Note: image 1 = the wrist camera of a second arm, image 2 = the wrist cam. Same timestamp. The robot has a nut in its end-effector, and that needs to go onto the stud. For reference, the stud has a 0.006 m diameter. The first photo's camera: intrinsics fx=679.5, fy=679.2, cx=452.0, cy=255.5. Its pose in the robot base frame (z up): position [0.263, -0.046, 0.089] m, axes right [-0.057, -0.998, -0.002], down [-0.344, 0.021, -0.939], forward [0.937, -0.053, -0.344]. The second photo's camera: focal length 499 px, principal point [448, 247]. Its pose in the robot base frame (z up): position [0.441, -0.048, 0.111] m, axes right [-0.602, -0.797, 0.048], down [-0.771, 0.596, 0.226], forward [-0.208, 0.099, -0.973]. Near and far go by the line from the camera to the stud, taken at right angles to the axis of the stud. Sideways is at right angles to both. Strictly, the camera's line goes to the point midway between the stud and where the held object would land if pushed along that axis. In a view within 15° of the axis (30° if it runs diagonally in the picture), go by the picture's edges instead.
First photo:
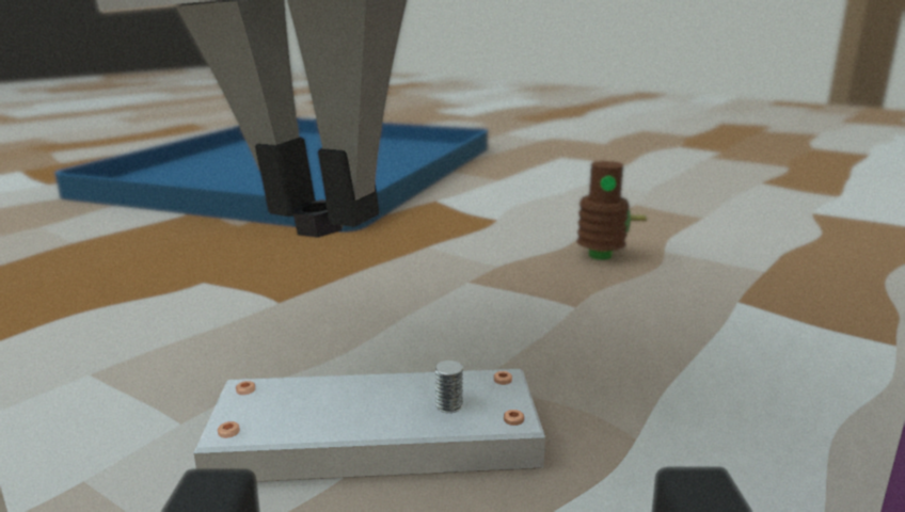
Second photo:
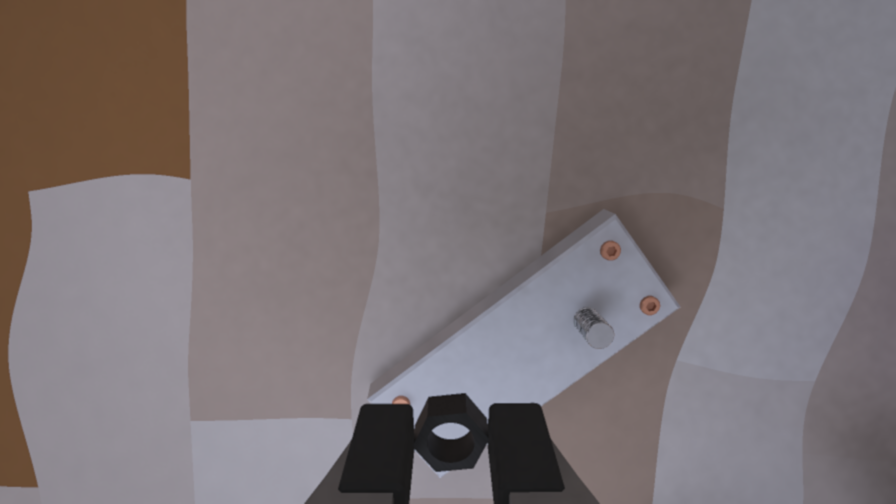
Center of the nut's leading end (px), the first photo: [321, 229]
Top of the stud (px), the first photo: [449, 366]
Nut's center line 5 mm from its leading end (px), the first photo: [317, 207]
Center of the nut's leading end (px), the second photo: [450, 420]
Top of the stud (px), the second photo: [600, 336]
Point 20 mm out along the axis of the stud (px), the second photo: [642, 384]
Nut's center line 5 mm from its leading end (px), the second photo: [450, 442]
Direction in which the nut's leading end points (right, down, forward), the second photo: [0.00, -0.31, 0.95]
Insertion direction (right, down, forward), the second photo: [-0.05, -0.23, 0.97]
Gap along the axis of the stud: 25.1 mm
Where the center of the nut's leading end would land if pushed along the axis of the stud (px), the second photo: [444, 350]
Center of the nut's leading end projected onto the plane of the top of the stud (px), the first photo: [328, 333]

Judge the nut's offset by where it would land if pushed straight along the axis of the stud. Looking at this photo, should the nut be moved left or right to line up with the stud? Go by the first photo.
It should be moved right.
